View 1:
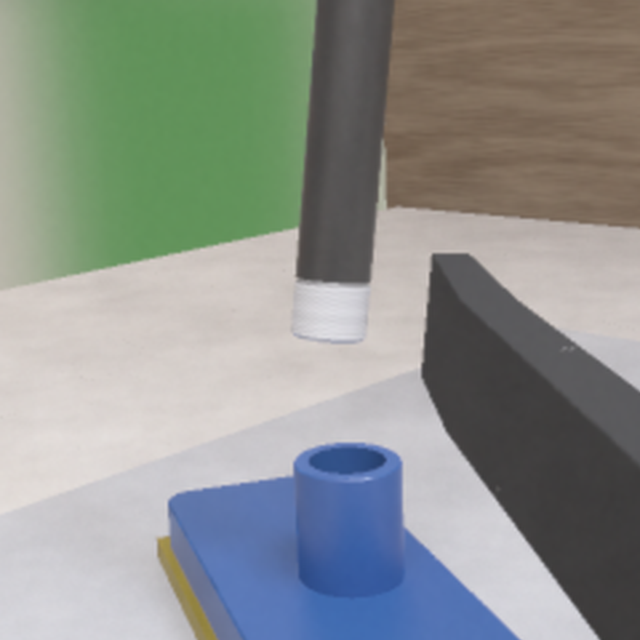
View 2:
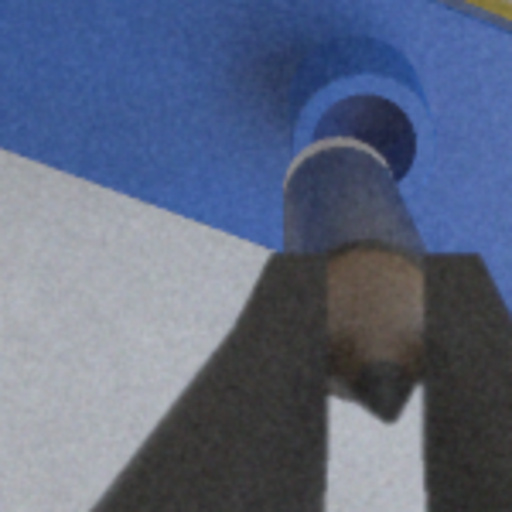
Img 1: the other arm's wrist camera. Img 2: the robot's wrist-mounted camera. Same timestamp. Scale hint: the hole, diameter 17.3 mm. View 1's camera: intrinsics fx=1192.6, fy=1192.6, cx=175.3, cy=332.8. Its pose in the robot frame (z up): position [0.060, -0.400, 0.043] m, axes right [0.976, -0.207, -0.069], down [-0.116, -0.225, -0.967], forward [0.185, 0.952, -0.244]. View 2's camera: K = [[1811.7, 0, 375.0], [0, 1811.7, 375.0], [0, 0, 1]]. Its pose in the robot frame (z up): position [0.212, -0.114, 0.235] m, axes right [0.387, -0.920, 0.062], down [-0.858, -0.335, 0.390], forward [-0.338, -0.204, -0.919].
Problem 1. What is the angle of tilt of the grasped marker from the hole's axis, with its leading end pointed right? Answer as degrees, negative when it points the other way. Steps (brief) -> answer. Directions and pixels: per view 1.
Leading end at (328, 338)
50 mm back along its center line: (346, 110)
If it were straight, that would be at (319, 110)
The difference has a component of 27.5 px right
At about 4.72 px/mm, that's 27.5 / 4.72 = 5.8 mm
Its tail end leans asin(5.8 / 50) = 7° that way, so its leading end points left
Answer: -7

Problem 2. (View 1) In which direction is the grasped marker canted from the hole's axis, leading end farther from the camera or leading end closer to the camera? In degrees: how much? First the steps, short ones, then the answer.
If it were straight, the grasped marker would be seen about 75° from end-on
It's seen about 82° from end-on
Its tail end leans 82 - 75 = 7° farther from the camera, so its leading end points closer to the camera
Answer: 7 degrees closer

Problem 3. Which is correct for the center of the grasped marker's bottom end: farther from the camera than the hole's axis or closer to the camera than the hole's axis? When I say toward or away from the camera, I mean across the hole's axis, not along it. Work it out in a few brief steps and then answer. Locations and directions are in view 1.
View 1: leading end at (328, 338), hole at (347, 460)
View 2: leading end at (338, 192), hole at (364, 145)
Let g be the gap along the axis, d the offset away from view 1's camera, and s the offset to the right in view 1
s ≈ -3.2 mm
In view 1 it looks 27.0 mm out along the axis: 0.94 g + 0.35 d = 27.0
In view 2 it looks 6.0 mm out along the axis: 0.28 g - 0.77 d - 0.58 s = 6.0
Solving: g = 27.1 mm, d = 4.5 mm
Answer: Farther

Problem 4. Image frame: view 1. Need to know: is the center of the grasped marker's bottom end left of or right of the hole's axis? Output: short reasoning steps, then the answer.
Leading end at (328, 338), hole at (347, 460)
Gap along the axis ≈ 27.2 mm
Pushed straight in, it lands at (332, 453)
Its miss has a component of 14.3 px left
Scale that way ≈ 4.47 px/mm
Offset = 14.3 / 4.47 = 3.2 mm
Answer: Left
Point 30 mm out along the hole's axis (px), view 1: (342, 330)
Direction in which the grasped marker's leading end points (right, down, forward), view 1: [-0.06, 0.99, 0.14]
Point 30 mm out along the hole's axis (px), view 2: (375, 200)
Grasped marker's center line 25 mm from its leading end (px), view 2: (344, 216)
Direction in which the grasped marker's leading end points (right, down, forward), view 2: [-0.05, -0.23, 0.97]
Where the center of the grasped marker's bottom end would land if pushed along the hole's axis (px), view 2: (331, 142)

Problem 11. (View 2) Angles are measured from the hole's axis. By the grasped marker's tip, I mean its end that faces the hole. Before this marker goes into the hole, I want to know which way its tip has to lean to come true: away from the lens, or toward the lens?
Toward the lens

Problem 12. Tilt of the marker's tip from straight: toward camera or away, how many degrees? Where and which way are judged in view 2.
Away, 10°
